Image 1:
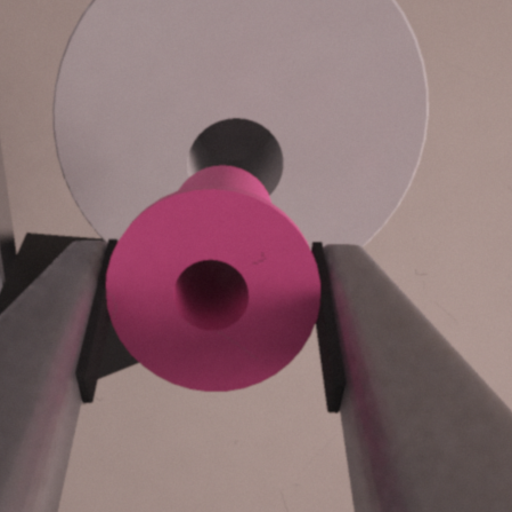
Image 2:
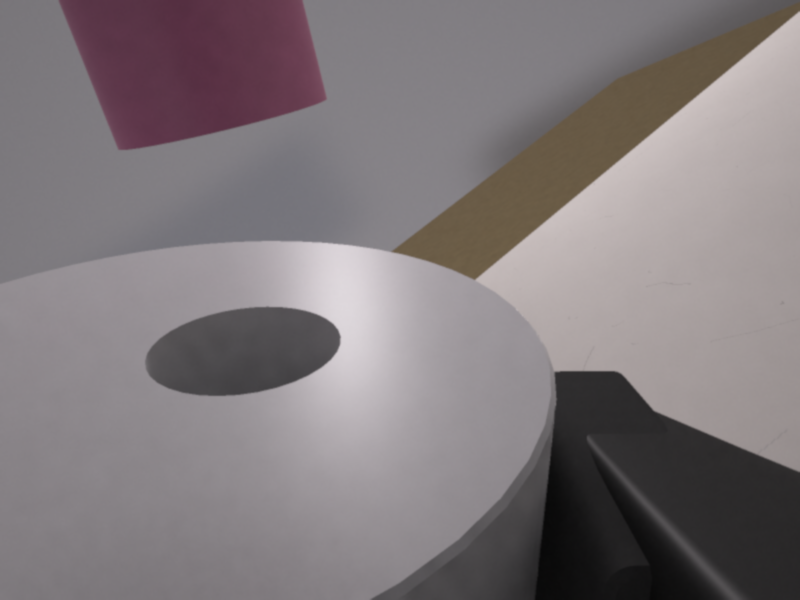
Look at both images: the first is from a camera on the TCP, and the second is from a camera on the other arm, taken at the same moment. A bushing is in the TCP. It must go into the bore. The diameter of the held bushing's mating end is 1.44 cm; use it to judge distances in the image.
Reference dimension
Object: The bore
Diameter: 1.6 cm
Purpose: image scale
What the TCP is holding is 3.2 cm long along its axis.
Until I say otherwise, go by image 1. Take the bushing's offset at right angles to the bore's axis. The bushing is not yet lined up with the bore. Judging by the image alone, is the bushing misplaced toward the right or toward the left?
Toward the left
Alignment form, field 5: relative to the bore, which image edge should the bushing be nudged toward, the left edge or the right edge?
Right edge
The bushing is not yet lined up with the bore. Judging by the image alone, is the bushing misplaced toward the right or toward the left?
Toward the left
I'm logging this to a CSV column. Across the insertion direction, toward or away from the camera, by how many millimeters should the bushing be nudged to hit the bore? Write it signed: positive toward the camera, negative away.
1
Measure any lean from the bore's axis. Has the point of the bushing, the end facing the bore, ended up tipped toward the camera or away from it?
Away from it
